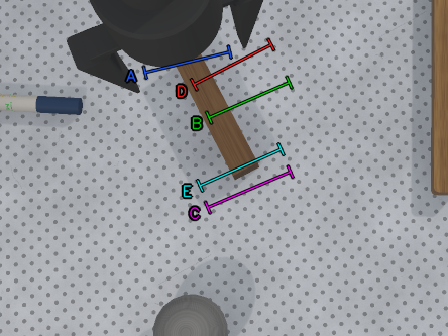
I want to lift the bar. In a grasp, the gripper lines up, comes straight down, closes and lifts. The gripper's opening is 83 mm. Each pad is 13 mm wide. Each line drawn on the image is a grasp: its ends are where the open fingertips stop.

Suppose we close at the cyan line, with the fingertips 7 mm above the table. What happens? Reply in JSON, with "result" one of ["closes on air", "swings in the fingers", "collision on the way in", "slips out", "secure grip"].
{"result": "secure grip"}
